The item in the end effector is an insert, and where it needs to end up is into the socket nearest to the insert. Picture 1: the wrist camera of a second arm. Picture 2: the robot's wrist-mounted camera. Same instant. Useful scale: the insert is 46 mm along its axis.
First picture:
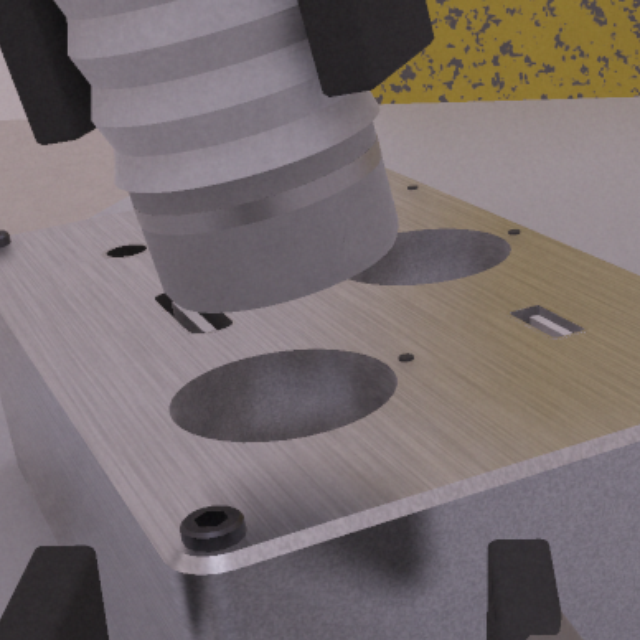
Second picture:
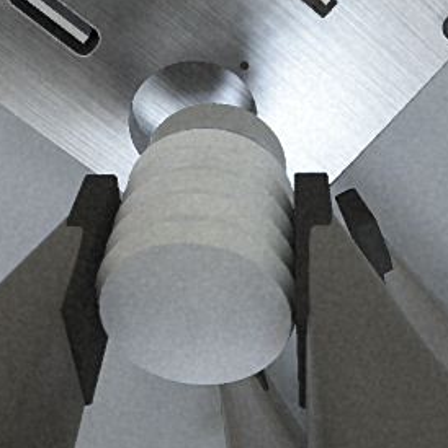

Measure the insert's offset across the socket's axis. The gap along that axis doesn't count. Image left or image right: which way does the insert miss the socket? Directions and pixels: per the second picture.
Image right
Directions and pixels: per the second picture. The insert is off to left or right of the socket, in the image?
Right
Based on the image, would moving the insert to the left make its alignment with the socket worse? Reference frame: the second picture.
No
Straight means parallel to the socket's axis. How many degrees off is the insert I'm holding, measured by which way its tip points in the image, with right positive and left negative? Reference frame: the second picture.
8°
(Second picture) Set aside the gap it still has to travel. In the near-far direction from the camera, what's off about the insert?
It's too far from the camera.
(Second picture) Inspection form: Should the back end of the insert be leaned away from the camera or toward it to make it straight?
The back end should be leaned 4° toward the camera.
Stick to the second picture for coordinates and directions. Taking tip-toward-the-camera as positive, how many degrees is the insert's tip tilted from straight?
4 degrees
